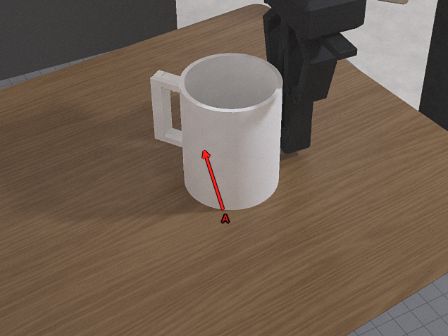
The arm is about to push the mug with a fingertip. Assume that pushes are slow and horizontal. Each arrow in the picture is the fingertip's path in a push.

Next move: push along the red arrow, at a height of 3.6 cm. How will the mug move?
It slides, and turns clockwise by about 30° (seen from above).
